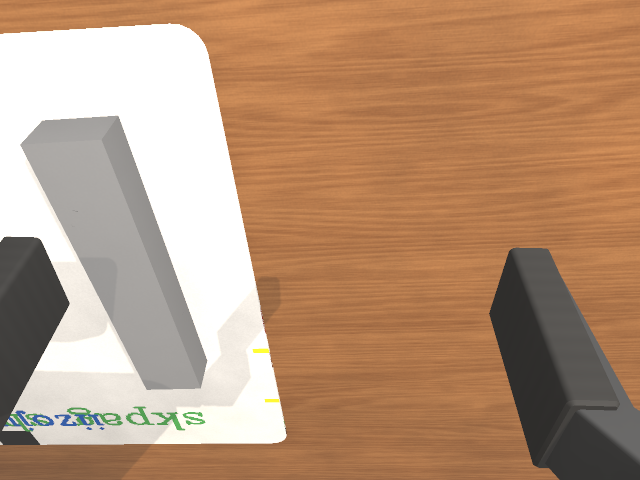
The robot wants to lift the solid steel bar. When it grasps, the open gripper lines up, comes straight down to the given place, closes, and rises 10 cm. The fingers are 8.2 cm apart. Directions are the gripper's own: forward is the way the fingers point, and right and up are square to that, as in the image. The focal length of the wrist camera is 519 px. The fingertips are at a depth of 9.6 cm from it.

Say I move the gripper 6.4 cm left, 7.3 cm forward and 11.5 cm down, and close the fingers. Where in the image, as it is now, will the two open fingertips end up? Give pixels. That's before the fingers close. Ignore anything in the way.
[67, 341] and [252, 346]

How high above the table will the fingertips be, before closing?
1.0 cm

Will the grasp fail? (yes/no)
no

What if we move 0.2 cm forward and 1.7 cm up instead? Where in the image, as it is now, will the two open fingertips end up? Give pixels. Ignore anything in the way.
[29, 190] and [518, 199]

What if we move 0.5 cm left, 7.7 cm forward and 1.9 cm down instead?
[159, 149] and [413, 153]

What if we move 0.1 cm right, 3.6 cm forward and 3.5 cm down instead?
[154, 275] and [444, 281]

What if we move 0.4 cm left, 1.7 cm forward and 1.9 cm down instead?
[97, 279] and [446, 287]

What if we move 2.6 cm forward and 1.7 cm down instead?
[123, 248] and [457, 256]
